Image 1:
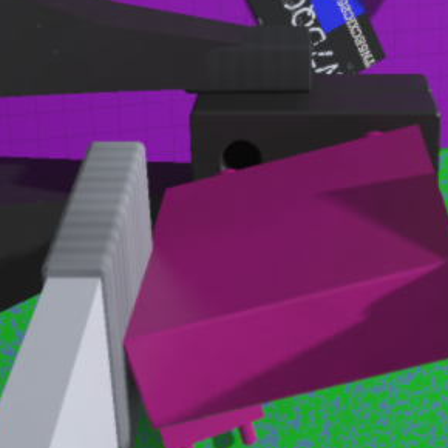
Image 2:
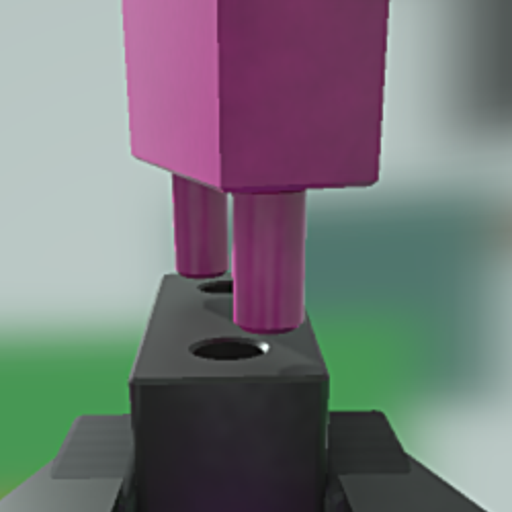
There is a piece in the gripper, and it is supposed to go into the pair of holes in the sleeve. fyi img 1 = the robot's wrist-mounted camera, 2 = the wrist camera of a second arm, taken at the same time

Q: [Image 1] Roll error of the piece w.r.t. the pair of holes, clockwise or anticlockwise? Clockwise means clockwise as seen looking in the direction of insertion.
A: Anticlockwise
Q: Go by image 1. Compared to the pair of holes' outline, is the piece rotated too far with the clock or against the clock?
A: against
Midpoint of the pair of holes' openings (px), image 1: (315, 160)
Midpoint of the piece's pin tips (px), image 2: (231, 297)
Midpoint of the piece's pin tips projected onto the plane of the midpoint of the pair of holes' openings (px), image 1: (301, 162)
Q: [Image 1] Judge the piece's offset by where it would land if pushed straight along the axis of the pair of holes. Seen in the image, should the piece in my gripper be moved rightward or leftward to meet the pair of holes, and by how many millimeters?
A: Rightward, 2.1 mm
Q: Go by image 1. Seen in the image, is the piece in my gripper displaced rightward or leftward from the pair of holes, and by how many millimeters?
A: Leftward, 2.1 mm
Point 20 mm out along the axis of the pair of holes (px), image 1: (315, 208)
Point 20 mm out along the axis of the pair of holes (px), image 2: (224, 75)
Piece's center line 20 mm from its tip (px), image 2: (227, 47)
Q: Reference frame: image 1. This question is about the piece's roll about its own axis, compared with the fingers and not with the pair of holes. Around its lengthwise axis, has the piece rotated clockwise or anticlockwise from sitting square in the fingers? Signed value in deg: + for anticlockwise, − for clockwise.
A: 15
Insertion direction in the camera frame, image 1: [0.00, -0.35, 0.94]
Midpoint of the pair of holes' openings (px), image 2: (227, 313)
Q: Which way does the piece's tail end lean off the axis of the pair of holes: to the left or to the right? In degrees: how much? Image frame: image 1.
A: Right, 1°
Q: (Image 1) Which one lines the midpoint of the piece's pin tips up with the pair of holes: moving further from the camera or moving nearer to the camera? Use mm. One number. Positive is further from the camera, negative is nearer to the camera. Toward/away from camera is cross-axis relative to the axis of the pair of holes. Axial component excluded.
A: -0.3
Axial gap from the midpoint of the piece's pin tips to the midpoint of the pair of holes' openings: 2.0 mm
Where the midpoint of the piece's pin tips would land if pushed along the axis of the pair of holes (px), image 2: (231, 319)
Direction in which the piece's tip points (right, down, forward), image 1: [-0.01, -0.35, 0.94]
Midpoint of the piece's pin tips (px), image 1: (300, 166)
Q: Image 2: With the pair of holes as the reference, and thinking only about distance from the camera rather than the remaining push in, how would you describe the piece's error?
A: Closer to the camera than the target
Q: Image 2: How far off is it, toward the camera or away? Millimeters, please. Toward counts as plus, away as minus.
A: +2.1 mm
